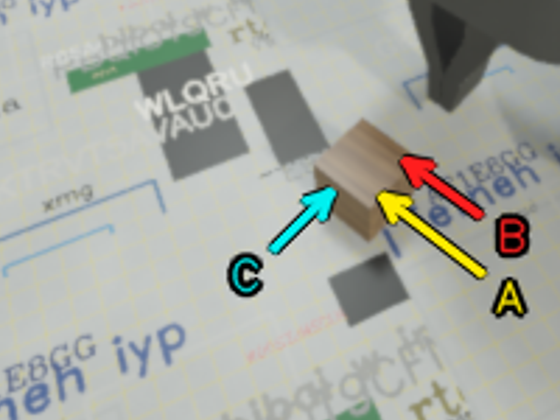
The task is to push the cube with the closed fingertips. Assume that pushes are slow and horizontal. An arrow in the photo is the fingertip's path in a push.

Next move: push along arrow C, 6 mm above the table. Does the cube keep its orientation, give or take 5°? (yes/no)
no
